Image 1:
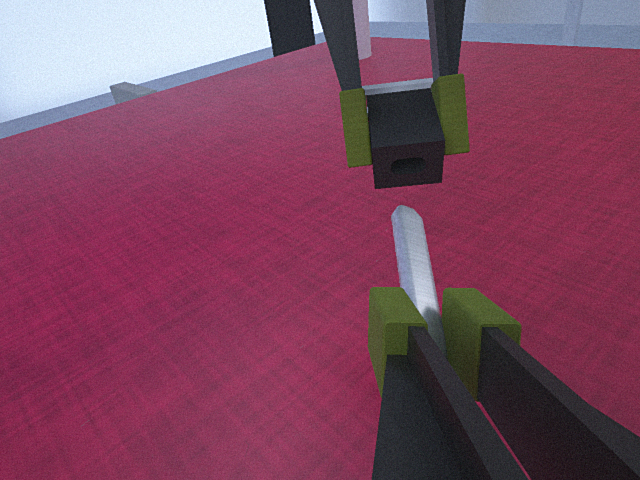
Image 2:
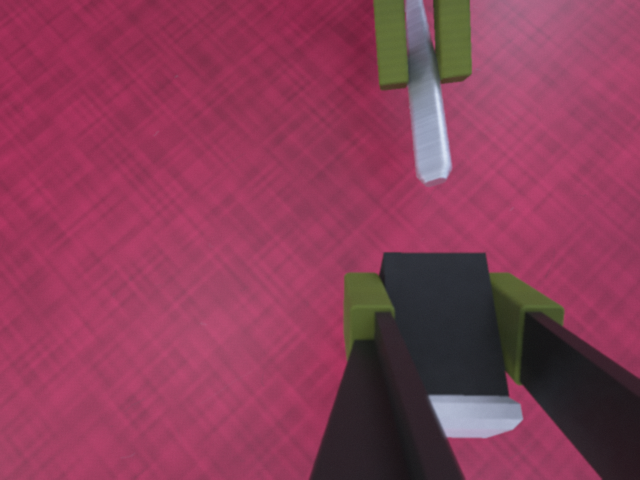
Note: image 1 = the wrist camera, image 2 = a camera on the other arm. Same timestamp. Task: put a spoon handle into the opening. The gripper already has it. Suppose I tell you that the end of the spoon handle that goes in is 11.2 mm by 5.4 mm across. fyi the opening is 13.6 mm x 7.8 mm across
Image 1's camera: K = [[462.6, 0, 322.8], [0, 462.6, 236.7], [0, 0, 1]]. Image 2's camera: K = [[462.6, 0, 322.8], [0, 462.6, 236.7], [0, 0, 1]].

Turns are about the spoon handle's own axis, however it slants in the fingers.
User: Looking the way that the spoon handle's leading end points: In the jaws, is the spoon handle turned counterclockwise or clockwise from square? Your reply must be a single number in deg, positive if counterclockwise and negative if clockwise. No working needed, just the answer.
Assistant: -23
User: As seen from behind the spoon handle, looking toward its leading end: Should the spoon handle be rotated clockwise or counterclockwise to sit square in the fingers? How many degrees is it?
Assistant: 23 degrees counterclockwise
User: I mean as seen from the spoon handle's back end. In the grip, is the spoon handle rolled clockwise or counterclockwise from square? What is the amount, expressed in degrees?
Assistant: 23 degrees clockwise
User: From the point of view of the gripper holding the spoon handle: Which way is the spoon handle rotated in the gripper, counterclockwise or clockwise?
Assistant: Clockwise
